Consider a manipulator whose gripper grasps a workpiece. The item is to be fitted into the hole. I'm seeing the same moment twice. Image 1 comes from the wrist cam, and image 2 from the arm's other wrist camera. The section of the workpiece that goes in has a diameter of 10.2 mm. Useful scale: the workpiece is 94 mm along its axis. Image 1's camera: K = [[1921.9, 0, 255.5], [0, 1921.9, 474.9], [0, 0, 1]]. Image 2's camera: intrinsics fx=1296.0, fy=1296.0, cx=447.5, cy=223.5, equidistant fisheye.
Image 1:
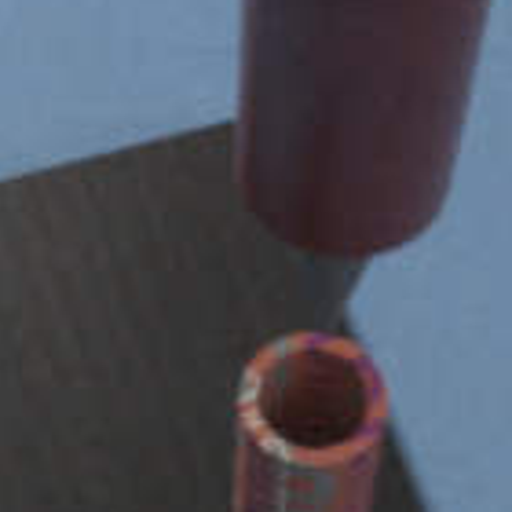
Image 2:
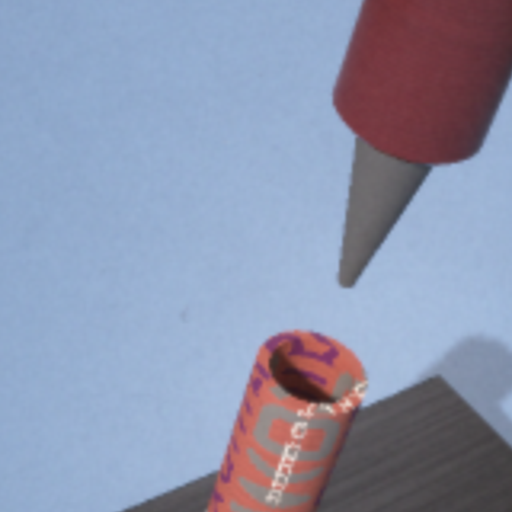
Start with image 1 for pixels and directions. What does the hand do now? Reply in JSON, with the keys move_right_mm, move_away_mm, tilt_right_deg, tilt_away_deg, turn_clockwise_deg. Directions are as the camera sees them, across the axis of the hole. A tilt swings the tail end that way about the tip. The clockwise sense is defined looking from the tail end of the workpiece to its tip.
{"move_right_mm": -0.1, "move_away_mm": 0.1, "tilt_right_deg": 0, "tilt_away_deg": 0, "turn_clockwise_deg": 0}
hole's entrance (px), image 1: (314, 398)
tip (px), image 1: (324, 321)
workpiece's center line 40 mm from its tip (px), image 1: (360, 32)
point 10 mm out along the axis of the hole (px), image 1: (320, 346)
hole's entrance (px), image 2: (312, 371)
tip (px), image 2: (345, 282)
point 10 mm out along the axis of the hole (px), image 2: (334, 312)
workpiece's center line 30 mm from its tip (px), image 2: (427, 66)
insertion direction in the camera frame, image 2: [-0.32, 0.75, 0.57]
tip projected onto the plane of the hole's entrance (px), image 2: (313, 370)
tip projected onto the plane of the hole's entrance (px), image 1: (315, 399)
